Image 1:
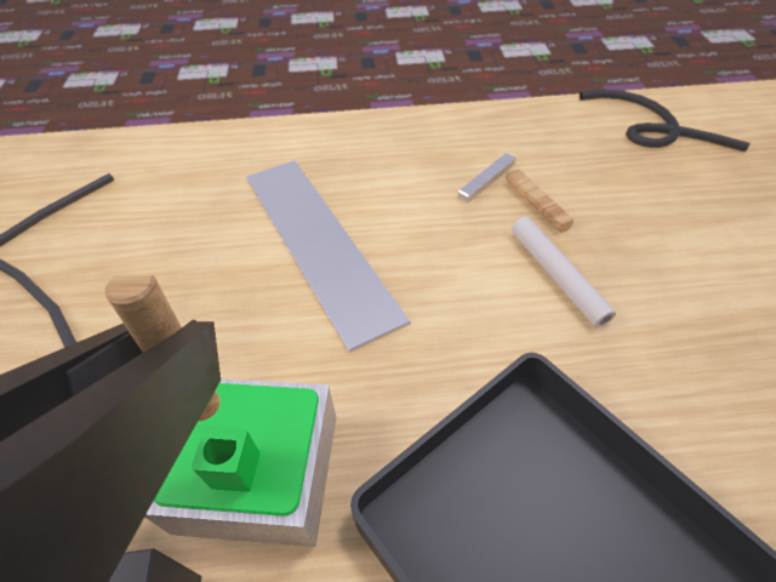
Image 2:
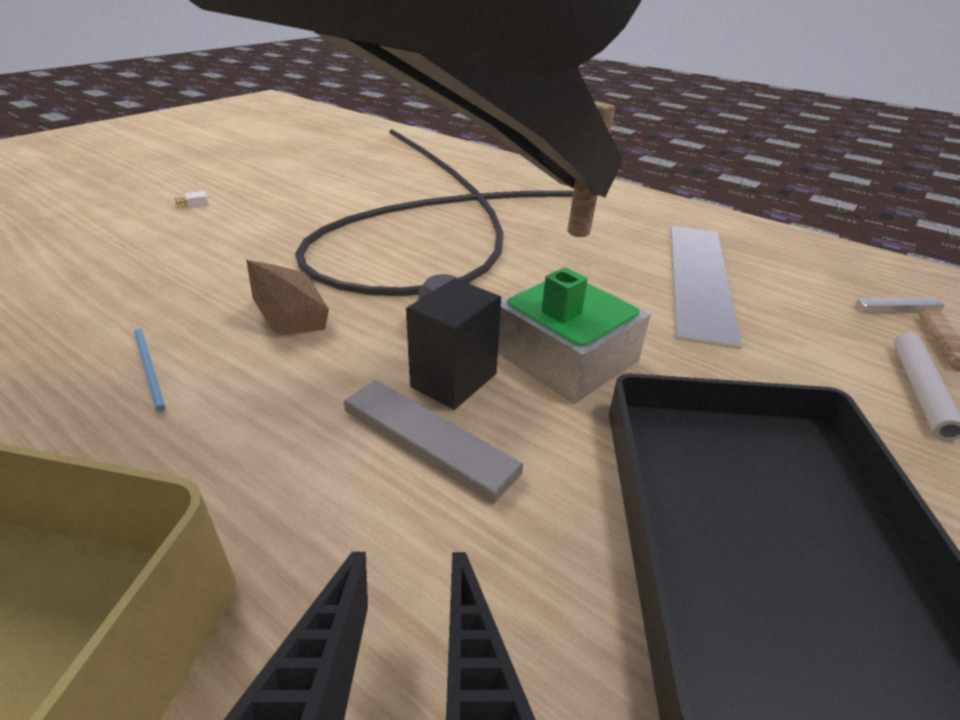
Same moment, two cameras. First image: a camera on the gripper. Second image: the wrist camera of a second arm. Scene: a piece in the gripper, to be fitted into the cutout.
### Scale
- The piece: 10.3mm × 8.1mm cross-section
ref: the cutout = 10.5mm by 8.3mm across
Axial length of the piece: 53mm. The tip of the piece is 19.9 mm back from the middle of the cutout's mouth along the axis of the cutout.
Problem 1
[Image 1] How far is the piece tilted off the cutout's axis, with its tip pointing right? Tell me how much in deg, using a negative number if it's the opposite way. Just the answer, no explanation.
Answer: 0
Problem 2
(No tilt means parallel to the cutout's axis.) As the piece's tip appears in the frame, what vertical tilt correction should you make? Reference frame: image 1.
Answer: Tip tilted up
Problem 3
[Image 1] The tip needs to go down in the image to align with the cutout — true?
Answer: yes
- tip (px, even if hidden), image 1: [203, 406]
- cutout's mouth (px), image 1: [219, 448]
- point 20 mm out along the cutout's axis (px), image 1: [199, 421]
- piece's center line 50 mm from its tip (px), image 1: [134, 292]
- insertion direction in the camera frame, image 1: [0.02, 0.62, 0.78]
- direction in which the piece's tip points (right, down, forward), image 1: [0.01, 0.66, 0.75]
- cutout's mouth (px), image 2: [566, 277]
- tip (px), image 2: [578, 233]
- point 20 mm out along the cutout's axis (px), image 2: [572, 236]
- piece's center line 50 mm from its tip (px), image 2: [600, 112]
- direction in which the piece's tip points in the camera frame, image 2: [-0.07, 0.81, 0.58]
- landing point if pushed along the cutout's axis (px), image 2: [572, 273]
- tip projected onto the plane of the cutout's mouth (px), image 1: [222, 434]
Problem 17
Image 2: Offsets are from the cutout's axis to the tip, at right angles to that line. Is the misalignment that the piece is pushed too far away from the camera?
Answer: Yes
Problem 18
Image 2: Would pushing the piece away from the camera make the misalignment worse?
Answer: Yes
